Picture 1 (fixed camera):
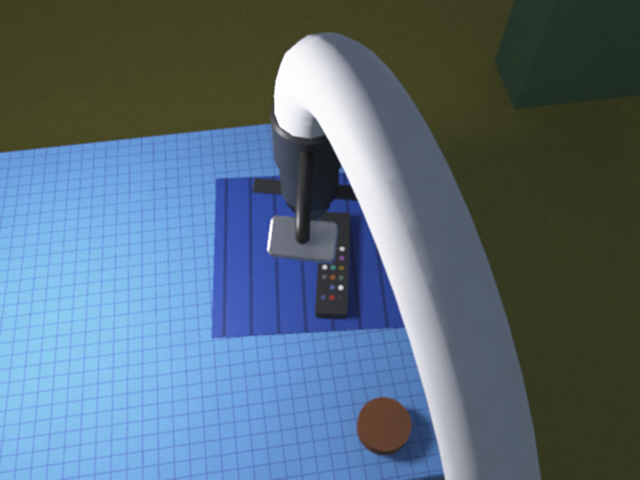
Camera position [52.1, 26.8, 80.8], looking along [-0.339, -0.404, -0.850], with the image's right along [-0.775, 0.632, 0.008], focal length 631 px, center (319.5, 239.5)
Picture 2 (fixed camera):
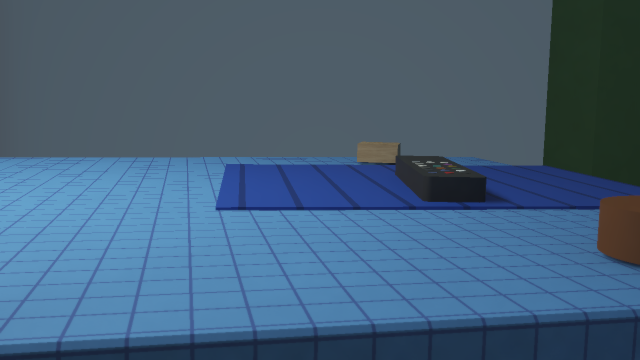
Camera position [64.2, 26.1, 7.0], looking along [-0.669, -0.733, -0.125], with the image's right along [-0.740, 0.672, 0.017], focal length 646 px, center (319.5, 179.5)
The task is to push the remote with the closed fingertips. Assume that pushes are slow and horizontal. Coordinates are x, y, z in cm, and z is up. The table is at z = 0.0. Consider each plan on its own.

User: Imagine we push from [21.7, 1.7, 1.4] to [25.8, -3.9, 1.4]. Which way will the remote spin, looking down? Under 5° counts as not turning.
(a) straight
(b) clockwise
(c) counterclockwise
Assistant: b

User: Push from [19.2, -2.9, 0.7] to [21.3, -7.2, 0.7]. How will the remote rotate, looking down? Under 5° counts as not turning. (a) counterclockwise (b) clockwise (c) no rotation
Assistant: c

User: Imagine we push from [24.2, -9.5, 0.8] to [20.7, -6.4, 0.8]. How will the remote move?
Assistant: It slides along with almost no turn.

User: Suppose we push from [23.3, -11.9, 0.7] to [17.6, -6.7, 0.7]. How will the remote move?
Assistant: It slides, and turns clockwise by about 35° (seen from above).

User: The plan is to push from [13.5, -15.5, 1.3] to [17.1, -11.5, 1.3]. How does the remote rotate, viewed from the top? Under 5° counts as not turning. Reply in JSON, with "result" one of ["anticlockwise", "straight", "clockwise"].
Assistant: {"result": "straight"}
